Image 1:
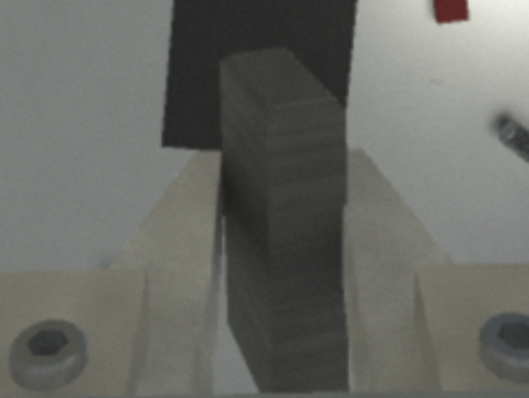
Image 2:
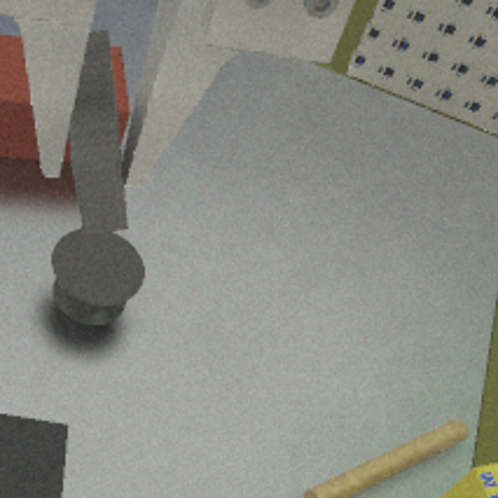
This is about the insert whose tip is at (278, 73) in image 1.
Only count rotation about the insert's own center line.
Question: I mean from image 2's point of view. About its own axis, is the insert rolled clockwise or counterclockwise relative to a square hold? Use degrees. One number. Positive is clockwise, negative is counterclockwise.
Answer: -18

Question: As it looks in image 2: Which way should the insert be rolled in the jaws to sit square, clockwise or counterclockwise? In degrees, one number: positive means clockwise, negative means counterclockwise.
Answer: +18
